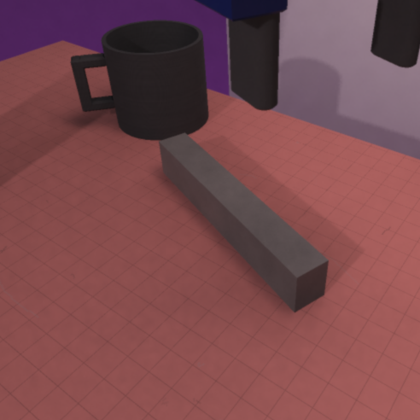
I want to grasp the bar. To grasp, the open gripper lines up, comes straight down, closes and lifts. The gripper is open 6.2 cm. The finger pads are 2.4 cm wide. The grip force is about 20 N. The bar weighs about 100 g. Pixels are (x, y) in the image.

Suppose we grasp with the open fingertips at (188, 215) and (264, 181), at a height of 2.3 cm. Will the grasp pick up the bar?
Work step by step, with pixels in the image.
Way in: clear.
The fingers overlap it by 0.7 cm from their tips.
Width at the pads: 2.2 cm
Once gripped, the pads press on it head-on.
Weight: about 100 g
Center of mass: (231, 208), 0.2 cm horizontally from the middle of where it's gripped
The pads can hold that.
Answer: Yes
